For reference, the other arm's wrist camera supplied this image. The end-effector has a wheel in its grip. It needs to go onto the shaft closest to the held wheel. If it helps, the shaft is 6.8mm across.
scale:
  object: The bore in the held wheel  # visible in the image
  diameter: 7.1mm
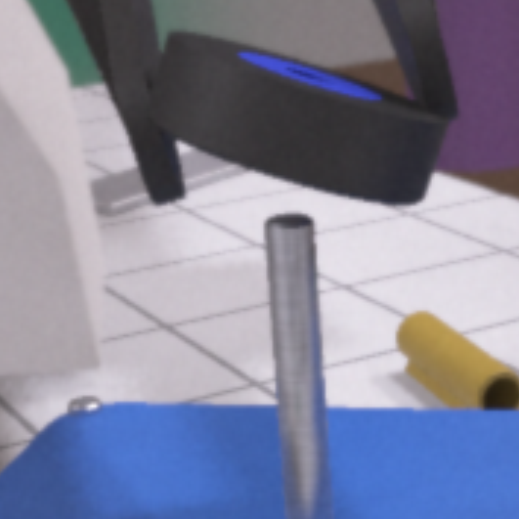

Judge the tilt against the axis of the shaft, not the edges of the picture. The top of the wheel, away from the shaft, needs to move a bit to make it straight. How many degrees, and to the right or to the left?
21° to the left
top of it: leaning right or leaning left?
right
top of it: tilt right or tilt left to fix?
left
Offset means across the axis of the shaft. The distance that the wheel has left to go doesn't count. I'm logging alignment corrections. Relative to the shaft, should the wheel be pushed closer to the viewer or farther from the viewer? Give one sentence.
It should be pushed closer to the viewer.
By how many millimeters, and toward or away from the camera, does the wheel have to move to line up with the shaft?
5 mm toward the camera.
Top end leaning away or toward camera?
away
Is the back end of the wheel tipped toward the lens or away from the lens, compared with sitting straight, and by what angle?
Away from the lens, 4°
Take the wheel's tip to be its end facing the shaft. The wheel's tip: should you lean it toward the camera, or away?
away
